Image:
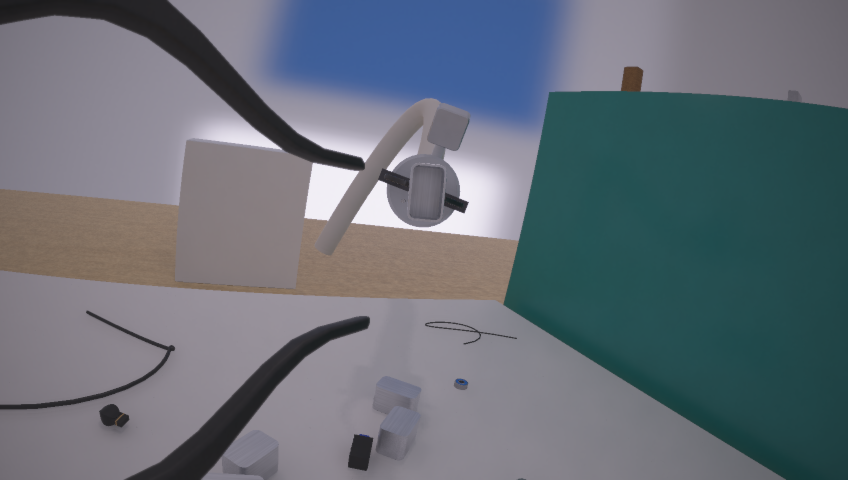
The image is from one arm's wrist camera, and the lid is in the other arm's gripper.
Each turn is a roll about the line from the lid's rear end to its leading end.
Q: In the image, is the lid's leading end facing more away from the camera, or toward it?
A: toward
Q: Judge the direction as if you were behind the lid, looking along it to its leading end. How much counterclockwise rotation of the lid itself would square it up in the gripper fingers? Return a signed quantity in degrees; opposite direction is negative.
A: 16.0
